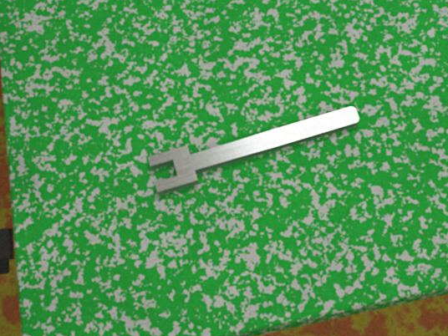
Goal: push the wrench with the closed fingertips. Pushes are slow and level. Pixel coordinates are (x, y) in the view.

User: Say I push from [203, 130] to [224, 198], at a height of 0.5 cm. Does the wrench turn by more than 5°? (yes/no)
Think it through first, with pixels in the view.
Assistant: In the view, it goes mostly down.
The center of mass is at [246, 148].
The push's line passes left of the center of mass.
Pushing down, left of the center of mass, turns it counterclockwise.
Answer: yes
